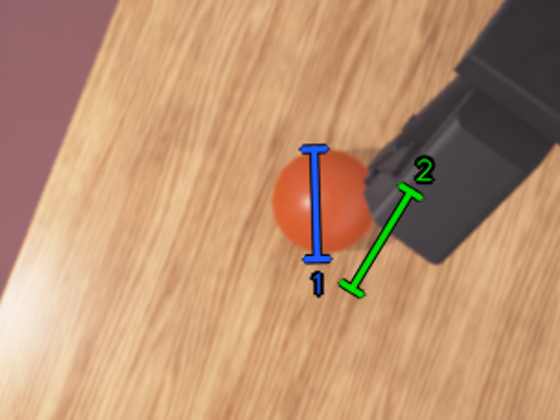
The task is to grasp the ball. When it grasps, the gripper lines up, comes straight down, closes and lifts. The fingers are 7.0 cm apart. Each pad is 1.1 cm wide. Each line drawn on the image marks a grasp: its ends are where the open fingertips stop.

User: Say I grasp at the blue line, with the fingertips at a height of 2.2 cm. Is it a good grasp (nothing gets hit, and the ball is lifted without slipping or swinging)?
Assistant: Yes
